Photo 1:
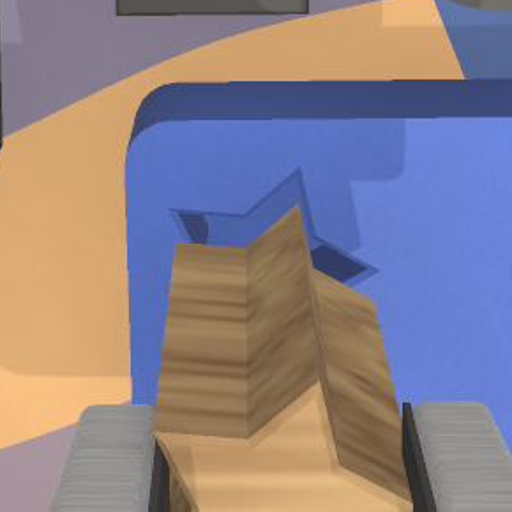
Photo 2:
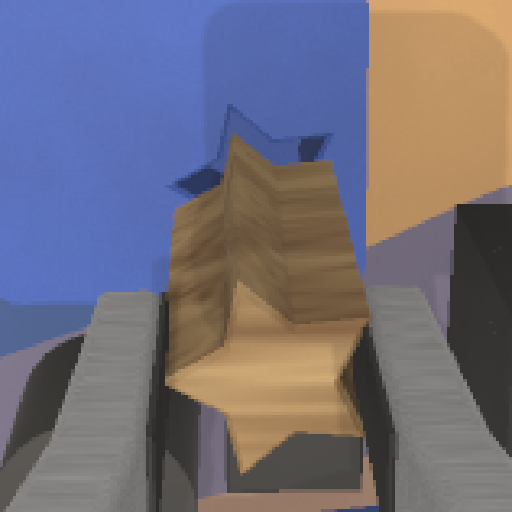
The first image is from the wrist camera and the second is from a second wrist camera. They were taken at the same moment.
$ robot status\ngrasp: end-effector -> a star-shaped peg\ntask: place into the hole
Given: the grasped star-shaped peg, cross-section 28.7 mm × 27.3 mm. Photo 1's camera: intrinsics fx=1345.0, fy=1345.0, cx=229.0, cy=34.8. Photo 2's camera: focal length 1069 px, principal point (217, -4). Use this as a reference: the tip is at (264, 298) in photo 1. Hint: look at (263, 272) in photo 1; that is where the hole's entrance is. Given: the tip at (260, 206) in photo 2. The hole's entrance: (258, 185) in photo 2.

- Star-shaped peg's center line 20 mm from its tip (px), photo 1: (267, 366)
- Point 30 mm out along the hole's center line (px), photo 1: (268, 371)
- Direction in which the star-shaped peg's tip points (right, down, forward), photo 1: [0.01, -0.23, 0.97]
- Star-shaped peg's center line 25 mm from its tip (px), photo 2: (266, 278)
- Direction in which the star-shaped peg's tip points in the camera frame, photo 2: [0.00, -0.25, 0.97]
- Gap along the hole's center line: 8.9 mm
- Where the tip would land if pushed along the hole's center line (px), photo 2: (258, 185)
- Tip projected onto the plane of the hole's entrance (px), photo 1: (263, 272)
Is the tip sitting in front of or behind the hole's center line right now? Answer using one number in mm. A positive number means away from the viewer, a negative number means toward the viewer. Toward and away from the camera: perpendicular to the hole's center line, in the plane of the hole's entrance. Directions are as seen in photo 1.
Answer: +0.1
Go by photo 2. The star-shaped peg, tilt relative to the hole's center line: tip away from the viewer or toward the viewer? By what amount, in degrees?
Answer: Toward, 1 degree
